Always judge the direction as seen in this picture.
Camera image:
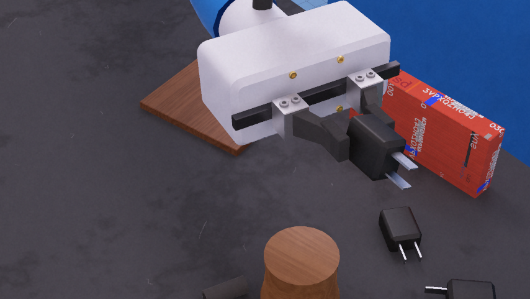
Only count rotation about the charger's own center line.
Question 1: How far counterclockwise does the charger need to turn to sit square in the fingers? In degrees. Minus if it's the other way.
17
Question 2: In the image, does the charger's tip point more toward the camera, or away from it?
toward
